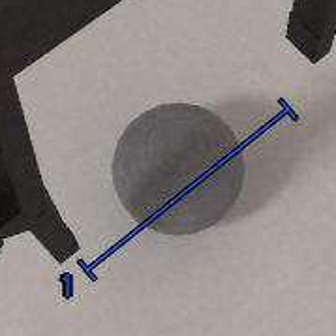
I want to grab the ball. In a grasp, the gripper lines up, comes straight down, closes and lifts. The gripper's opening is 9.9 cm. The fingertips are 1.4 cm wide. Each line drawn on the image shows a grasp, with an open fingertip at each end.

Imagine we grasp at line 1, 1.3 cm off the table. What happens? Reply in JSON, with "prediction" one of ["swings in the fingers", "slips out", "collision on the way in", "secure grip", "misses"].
{"prediction": "secure grip"}
